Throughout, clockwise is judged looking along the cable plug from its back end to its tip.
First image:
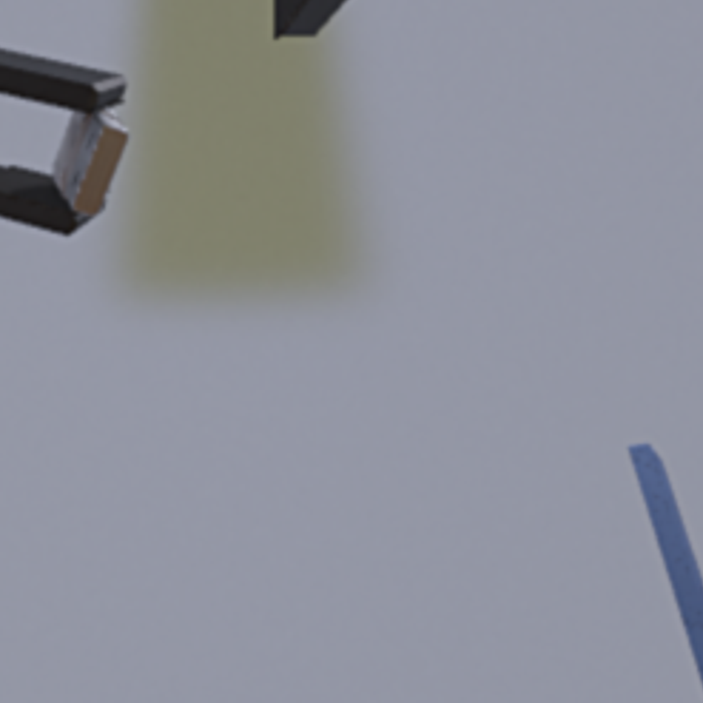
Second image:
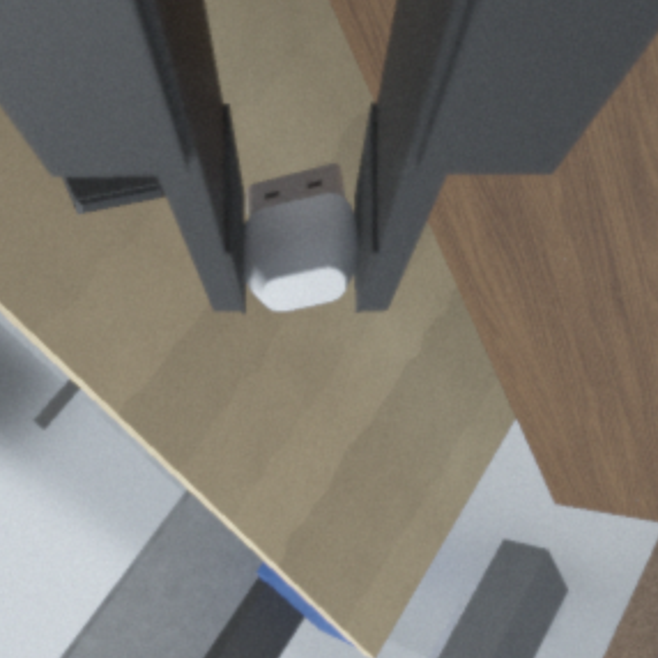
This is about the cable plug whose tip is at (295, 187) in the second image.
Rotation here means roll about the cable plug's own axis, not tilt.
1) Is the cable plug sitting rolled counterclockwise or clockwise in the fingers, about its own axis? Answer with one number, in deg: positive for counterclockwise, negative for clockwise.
13
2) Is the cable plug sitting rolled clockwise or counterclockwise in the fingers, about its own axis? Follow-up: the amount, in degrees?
Counterclockwise, 13 degrees
